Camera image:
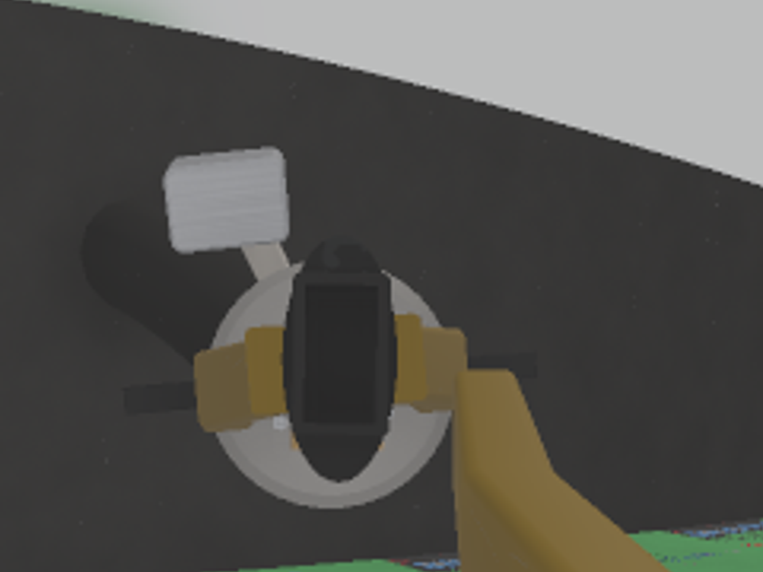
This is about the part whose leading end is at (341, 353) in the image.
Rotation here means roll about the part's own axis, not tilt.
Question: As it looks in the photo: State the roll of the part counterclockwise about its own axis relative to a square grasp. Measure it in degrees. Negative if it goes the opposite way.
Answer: -5.6

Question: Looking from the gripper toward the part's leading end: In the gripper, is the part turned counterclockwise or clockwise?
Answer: Counterclockwise

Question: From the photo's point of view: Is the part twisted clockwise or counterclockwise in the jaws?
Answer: Clockwise

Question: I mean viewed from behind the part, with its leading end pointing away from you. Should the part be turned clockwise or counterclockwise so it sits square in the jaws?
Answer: Clockwise
